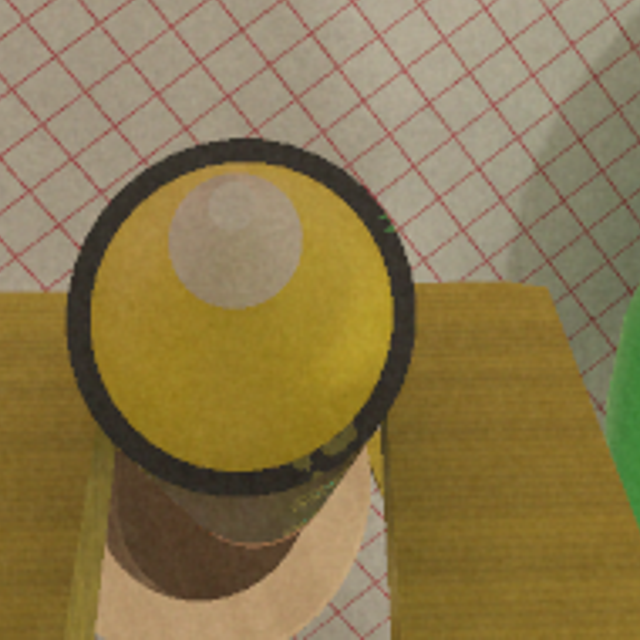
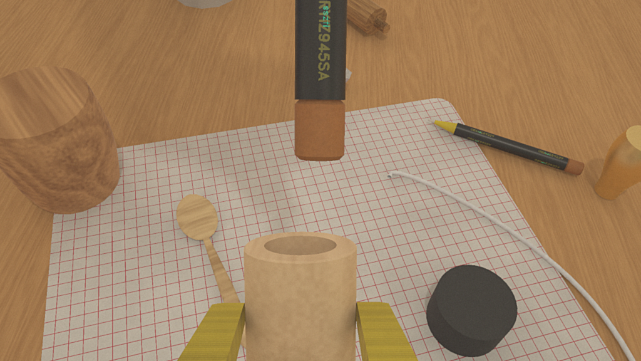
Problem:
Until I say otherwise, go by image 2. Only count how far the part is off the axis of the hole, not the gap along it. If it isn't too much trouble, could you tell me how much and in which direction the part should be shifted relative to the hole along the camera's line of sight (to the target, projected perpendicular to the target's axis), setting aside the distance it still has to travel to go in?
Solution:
1.4 mm away from the camera
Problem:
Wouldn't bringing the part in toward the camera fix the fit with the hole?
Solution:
No
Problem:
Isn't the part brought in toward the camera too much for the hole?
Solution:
Yes
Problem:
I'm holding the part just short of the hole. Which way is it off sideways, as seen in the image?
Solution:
Right.
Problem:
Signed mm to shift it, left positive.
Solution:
4.3 mm
